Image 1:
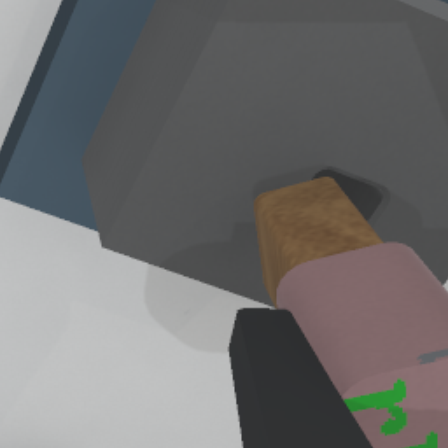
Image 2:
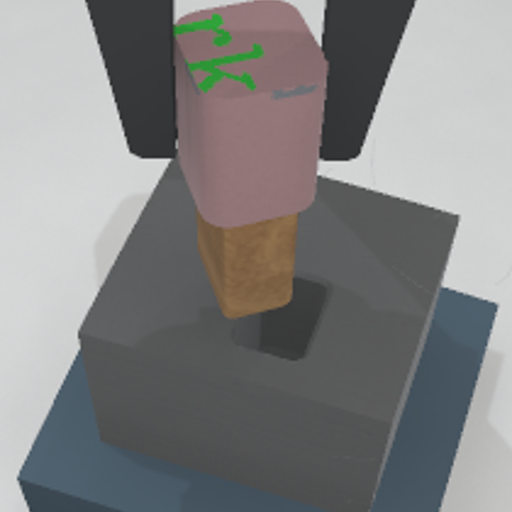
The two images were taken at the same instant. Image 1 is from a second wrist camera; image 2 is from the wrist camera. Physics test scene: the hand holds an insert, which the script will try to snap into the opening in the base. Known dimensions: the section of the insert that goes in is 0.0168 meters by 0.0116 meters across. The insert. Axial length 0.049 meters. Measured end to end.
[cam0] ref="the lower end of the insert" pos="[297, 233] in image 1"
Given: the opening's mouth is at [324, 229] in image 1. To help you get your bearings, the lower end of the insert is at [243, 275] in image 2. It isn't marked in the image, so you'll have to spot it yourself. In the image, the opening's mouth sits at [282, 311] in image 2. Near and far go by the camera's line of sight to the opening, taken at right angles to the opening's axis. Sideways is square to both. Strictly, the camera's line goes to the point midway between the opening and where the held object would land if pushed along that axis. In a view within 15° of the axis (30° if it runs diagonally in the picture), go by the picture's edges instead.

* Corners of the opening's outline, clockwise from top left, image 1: [321, 167], [390, 193], [326, 285], [261, 262]
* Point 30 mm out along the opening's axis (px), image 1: [393, 330]
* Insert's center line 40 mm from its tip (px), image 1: [394, 387]
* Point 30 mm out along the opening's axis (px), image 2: [292, 191]
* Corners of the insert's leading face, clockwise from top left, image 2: [197, 248], [260, 232], [291, 303], [226, 320]
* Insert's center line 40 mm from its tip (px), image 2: [248, 94]
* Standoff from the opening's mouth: 6.8 mm
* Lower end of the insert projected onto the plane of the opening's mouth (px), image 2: [243, 300]
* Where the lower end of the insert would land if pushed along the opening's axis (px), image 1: [285, 214]

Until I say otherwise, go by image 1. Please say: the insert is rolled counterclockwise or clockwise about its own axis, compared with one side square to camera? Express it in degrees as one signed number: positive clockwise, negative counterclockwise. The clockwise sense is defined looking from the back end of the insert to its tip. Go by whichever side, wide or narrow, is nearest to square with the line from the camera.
+21

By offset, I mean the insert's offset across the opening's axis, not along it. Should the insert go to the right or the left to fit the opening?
It should go to the right.

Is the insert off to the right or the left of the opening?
It's off to the left.

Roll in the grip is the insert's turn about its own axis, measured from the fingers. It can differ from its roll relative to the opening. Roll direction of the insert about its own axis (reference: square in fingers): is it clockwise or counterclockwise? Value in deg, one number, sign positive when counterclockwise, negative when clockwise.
+19

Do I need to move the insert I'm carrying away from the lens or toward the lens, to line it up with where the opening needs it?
I need to move it away from the lens.

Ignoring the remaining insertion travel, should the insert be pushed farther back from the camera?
Yes.

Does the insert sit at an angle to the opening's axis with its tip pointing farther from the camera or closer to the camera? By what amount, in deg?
0°

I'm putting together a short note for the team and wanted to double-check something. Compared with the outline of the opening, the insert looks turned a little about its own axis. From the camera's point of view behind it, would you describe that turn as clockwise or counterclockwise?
Counterclockwise

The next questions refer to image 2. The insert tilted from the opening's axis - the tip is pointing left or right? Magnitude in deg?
0°

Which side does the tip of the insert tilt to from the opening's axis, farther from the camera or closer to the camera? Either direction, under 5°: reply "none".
none
